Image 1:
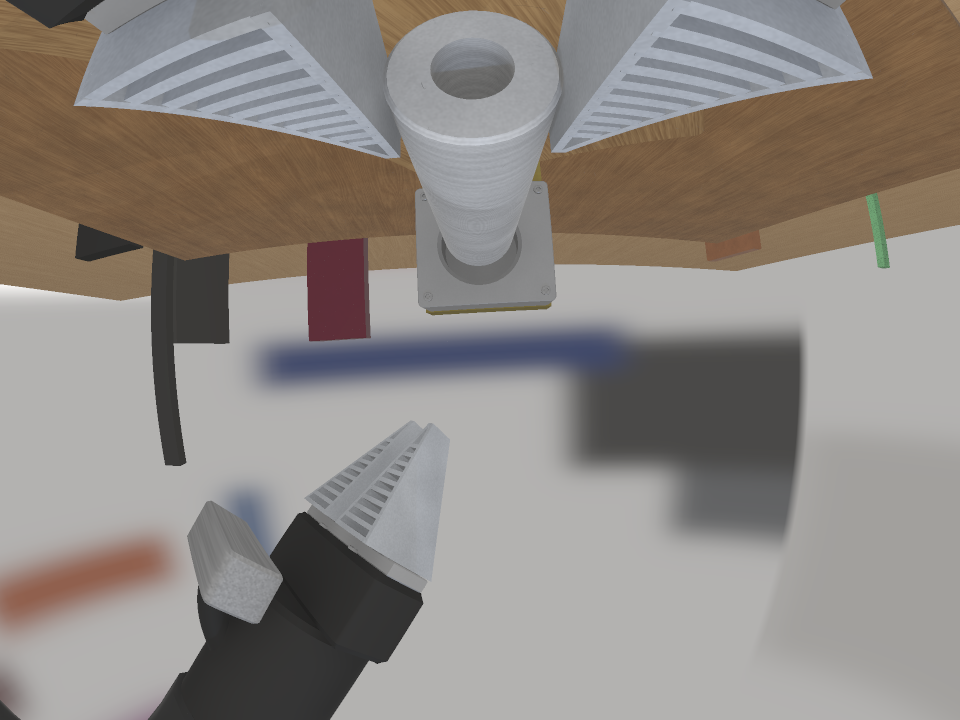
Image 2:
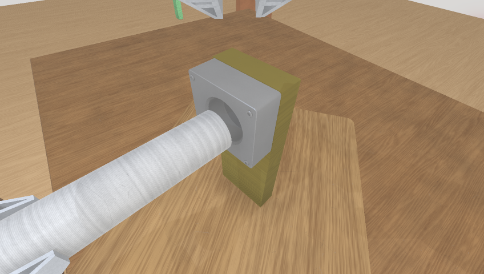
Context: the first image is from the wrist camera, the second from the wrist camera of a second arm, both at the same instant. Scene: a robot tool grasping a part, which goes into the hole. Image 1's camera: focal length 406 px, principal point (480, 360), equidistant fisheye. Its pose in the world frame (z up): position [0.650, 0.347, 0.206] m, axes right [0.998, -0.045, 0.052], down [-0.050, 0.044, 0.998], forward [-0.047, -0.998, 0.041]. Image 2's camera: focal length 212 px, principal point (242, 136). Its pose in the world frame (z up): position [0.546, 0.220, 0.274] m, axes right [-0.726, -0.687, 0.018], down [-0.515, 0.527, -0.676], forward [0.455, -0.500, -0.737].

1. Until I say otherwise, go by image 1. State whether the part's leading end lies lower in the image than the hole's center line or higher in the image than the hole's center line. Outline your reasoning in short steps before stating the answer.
Tip at (478, 232), hole at (479, 243)
Gap along the axis ≈ 7.0 mm
Pushed straight in, it lands at (478, 235)
Its miss has a component of 7.5 px toward the top of the picture
Scale that way ≈ 1.8 px/mm
Offset = 7.5 / 1.8 = 4.2 mm
Answer: higher

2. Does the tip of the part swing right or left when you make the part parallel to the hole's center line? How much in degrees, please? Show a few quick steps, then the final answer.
Tip at (478, 232)
50 mm back along its center line: (477, 201)
If it were straight, that would be at (472, 199)
The difference has a component of 5.2 px right
At about 2.54 px/mm, that's 5.2 / 2.54 = 2.0 mm
Its tail end leans asin(2.0 / 50) = 2° that way, so its tip points left
Answer: right, 2°

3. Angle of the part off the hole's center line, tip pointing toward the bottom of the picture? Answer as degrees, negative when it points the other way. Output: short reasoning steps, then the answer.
Tip at (478, 232)
50 mm back along its center line: (477, 201)
If it were straight, that would be at (472, 199)
The difference has a component of 2.8 px toward the bottom of the picture
At about 2.33 px/mm, that's 2.8 / 2.33 = 1.2 mm
Its tail end leans asin(1.2 / 50) = 1° that way, so its tip points toward the top of the picture
Answer: -1

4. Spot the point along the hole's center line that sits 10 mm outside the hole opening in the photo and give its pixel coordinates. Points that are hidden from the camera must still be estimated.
(478, 238)

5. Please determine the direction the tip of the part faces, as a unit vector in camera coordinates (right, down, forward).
[0.00, -0.07, 1.00]

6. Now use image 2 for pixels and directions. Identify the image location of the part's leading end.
(217, 129)

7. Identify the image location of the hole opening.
(223, 121)

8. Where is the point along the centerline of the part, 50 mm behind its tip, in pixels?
(162, 163)

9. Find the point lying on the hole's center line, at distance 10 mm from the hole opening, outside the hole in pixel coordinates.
(213, 128)

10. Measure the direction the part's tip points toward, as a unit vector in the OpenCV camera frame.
[0.71, -0.49, 0.50]

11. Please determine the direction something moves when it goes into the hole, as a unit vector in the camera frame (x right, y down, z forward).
[0.69, -0.53, 0.50]

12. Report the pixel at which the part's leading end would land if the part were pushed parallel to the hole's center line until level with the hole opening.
(223, 125)
